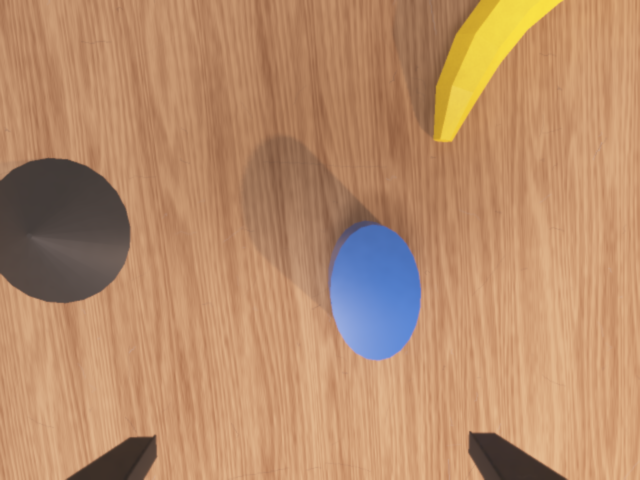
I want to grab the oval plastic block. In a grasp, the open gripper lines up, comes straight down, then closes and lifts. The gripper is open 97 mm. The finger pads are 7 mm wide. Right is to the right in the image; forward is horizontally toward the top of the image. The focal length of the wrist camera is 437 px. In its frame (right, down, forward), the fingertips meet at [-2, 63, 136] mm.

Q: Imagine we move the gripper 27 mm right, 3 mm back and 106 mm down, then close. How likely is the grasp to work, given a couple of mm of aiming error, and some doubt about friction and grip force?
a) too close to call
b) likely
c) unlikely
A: c

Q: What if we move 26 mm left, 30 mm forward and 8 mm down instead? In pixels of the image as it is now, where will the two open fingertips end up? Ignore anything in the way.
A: [81, 344] and [383, 341]

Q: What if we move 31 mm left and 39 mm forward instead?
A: [46, 322] and [370, 320]
